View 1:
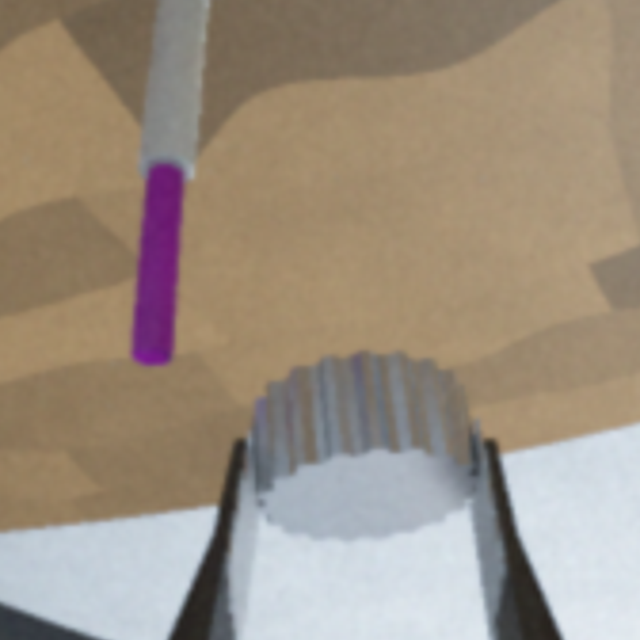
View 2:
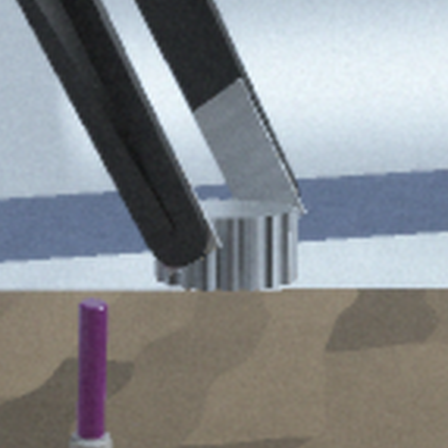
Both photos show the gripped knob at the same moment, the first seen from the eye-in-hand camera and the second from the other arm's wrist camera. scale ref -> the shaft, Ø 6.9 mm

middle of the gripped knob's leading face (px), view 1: (358,408)
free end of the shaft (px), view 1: (151,359)
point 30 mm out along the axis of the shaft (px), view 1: (142,547)
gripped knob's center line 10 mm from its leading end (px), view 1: (365,461)
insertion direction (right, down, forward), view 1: [-0.04, -0.82, 0.57]
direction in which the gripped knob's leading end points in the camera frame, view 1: [-0.11, -0.72, 0.68]
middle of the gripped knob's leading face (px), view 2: (226,277)
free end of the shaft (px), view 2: (93,302)
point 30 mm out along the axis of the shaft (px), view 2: (96,175)
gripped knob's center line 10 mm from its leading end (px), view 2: (226,237)
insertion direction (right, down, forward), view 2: [-0.10, 0.87, 0.49]
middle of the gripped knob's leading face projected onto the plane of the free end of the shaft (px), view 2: (225,289)
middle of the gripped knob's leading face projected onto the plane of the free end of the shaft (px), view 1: (358,391)
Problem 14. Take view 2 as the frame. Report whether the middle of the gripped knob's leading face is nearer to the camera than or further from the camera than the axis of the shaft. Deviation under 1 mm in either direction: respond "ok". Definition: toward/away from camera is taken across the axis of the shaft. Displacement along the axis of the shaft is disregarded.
further
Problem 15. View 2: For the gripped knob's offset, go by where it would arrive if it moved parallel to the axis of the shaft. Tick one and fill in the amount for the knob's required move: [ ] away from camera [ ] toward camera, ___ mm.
Toward camera, 15.8 mm
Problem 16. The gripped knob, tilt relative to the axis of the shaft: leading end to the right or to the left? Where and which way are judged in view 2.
right
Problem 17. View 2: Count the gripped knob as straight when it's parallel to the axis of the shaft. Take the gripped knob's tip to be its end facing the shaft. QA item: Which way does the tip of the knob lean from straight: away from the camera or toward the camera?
The tip leans 8° toward the camera.
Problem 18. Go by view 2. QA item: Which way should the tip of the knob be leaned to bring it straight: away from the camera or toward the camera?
The tip should be leaned 8° away from the camera.
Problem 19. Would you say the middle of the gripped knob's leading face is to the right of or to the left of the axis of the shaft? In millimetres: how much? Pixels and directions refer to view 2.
31.8 mm right
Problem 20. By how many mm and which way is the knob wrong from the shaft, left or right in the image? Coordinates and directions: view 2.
31.8 mm right
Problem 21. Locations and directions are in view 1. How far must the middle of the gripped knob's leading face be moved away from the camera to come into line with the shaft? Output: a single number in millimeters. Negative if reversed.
-12.2
